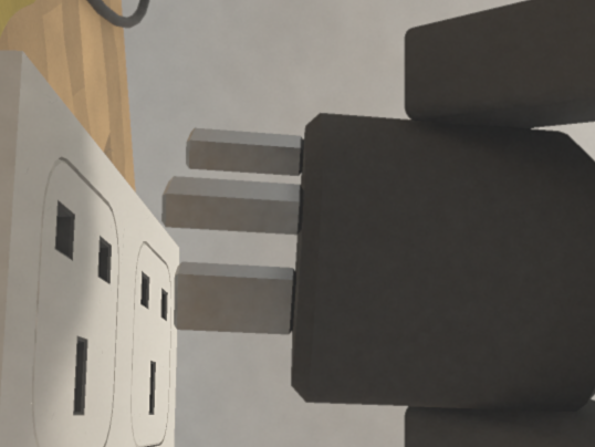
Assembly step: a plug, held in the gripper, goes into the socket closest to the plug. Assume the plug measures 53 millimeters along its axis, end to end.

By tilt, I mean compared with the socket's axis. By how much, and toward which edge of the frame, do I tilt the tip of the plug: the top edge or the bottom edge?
3° toward the bottom edge

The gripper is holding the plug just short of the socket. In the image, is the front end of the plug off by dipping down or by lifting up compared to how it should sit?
up

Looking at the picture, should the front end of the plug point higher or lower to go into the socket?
lower

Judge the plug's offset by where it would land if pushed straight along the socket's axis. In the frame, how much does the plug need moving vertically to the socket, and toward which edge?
9.7 mm, toward the bottom edge

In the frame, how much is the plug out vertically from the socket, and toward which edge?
9.7 mm, toward the top edge

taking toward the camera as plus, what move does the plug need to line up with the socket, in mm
-4.6 mm

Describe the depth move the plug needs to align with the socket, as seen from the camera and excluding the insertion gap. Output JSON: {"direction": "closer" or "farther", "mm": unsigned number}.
{"direction": "farther", "mm": 4.6}

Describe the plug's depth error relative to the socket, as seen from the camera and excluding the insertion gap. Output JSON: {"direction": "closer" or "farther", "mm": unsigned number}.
{"direction": "closer", "mm": 4.6}

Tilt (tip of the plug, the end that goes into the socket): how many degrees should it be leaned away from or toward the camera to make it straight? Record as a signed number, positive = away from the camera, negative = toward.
2°

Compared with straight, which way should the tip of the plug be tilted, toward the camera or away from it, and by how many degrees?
Away from the camera, 2°
